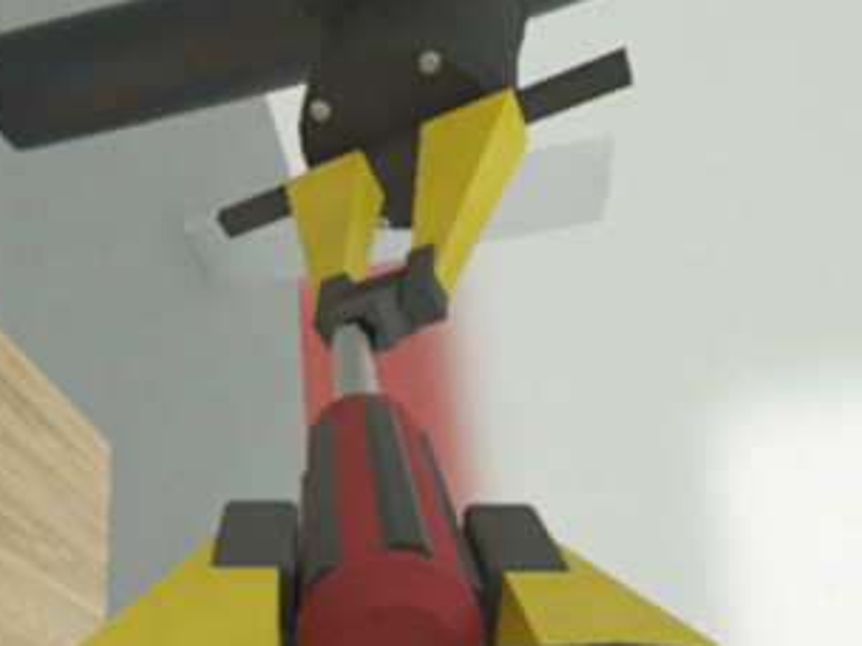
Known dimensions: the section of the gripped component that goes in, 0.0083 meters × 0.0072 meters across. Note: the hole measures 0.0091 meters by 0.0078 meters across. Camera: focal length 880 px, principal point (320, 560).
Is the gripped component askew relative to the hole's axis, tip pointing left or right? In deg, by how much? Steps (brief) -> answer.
Tip at (348, 340)
50 mm back along its center line: (356, 395)
If it were straight, that would be at (271, 431)
The difference has a component of 80.5 px right
At about 4.92 px/mm, that's 80.5 / 4.92 = 16.4 mm
Its back end leans asin(16.4 / 50) = 19° that way, so its tip points left
=> left, 19°
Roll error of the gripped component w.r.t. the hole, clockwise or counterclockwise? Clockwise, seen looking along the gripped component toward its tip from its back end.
clockwise
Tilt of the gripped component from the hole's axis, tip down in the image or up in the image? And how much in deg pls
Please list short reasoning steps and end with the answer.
Tip at (348, 340)
50 mm back along its center line: (356, 395)
If it were straight, that would be at (271, 431)
The difference has a component of 40.7 px up in the image
At about 4.69 px/mm, that's 40.7 / 4.69 = 8.7 mm
Its back end leans asin(8.7 / 50) = 10° that way, so its tip points down in the image
=> down, 10°
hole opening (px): (360, 333)
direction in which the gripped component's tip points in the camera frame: [0.00, -0.43, 0.90]
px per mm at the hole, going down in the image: 4.0
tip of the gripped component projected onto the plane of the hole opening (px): (353, 335)
